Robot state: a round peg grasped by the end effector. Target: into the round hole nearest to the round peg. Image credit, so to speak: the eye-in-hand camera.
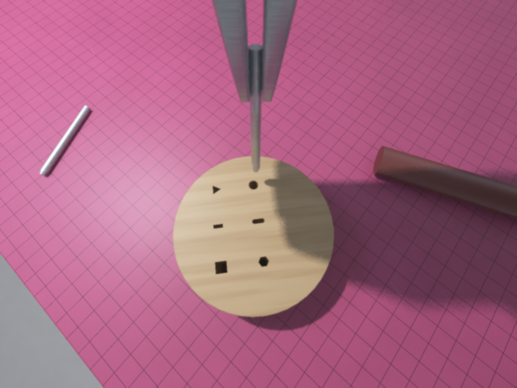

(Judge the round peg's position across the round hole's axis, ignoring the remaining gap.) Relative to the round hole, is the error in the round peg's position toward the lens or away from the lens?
Away from the lens
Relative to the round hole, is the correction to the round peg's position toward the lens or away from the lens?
Toward the lens
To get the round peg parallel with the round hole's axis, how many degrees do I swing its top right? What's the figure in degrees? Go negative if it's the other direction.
-1.4
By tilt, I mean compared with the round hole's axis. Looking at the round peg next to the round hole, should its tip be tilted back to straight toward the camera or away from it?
Its tip should be tilted back away from the camera.
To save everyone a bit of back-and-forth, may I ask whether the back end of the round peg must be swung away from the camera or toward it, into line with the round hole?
Toward
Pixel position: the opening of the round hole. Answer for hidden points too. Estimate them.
[253, 184]
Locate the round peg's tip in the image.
[255, 170]
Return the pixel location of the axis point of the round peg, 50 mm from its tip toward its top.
[255, 94]
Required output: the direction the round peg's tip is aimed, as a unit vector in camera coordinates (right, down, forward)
[-0.01, 0.57, 0.82]
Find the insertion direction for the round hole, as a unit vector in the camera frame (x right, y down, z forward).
[0.00, 0.33, 0.94]
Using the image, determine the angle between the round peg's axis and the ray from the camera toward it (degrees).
40.7 degrees
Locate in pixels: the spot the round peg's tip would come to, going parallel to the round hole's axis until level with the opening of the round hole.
[256, 177]
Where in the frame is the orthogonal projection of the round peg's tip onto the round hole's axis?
[253, 177]
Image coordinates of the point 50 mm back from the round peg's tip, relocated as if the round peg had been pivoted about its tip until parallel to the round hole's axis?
[254, 116]
